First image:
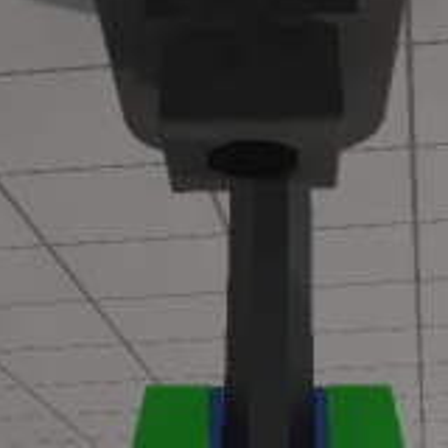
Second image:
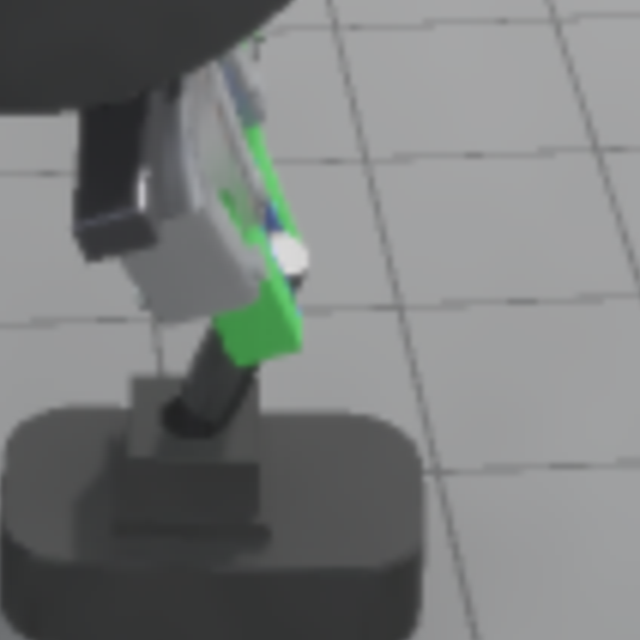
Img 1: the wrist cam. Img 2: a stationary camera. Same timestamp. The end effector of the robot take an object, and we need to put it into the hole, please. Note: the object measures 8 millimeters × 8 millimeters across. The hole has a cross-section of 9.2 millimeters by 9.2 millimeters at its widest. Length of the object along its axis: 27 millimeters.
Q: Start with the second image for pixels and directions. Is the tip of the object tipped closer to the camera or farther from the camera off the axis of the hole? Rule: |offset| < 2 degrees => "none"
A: none
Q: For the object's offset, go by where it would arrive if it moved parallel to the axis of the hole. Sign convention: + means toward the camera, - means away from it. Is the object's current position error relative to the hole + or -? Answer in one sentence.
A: The error is -.
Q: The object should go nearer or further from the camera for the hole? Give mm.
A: Nearer, 2 mm.
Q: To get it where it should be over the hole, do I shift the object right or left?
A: left
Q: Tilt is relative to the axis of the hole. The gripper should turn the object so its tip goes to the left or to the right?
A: So the tip goes to the right.
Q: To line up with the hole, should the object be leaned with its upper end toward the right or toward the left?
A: Its upper end should be leaned toward the left.
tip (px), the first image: (270, 182)
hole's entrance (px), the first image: (252, 159)
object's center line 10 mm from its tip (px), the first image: (269, 305)
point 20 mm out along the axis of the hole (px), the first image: (252, 418)
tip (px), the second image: (208, 399)
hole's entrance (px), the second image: (194, 416)
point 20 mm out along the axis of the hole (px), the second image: (196, 299)
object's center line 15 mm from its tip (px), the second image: (247, 319)
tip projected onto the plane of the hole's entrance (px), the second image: (208, 408)
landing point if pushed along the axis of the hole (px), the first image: (270, 166)
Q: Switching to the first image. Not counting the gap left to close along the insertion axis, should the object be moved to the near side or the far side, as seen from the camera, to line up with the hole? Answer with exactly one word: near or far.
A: near
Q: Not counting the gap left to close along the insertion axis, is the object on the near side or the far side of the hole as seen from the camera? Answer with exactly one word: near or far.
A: far
